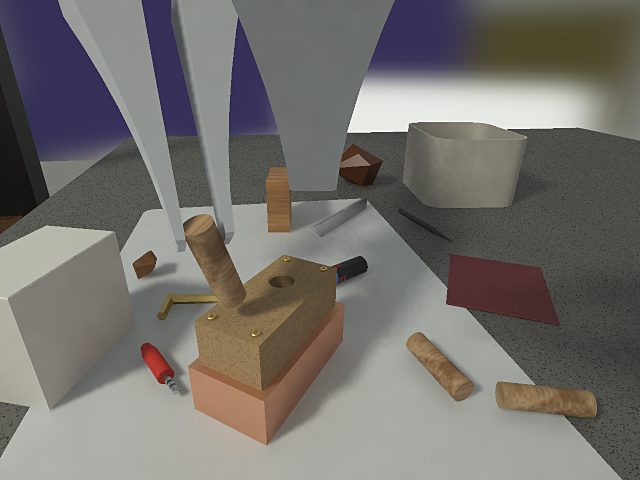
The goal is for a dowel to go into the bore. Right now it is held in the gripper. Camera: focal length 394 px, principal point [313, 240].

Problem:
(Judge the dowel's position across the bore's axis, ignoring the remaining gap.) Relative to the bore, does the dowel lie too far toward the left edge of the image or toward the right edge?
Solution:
It lies too far toward the left edge.
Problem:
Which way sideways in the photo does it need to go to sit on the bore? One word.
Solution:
right
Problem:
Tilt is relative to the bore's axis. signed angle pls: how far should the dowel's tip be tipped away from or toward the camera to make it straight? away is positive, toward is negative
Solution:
-14°
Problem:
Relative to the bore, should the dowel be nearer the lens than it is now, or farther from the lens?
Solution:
Farther
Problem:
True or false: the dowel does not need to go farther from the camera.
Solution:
False
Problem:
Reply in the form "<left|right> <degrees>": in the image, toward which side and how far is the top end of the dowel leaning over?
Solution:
left 14
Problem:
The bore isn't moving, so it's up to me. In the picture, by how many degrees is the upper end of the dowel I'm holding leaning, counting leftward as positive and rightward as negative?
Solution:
14°
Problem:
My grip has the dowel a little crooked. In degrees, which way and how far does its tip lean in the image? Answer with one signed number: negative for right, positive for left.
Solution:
-14°
